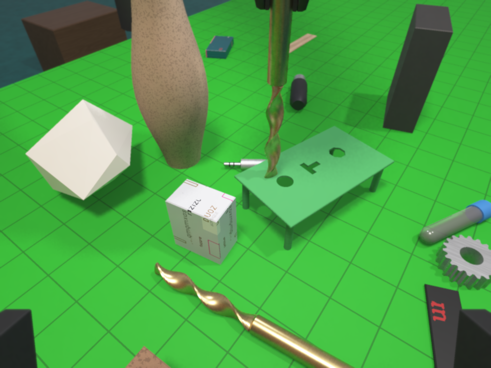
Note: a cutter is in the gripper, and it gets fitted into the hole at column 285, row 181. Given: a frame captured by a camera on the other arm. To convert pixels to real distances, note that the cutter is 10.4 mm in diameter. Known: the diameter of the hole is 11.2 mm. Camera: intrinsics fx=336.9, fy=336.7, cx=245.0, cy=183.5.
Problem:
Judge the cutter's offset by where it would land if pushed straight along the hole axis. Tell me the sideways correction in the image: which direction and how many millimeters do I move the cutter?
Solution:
Right, 9 mm
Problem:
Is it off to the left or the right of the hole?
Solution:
left
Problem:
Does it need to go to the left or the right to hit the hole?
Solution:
right
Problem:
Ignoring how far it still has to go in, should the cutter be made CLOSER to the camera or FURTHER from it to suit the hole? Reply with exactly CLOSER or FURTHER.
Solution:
CLOSER
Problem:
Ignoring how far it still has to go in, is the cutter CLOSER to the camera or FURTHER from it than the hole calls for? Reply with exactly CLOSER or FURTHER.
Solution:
FURTHER
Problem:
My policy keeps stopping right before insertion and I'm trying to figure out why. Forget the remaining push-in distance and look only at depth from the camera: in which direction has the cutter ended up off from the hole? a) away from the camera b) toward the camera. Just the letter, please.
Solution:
a
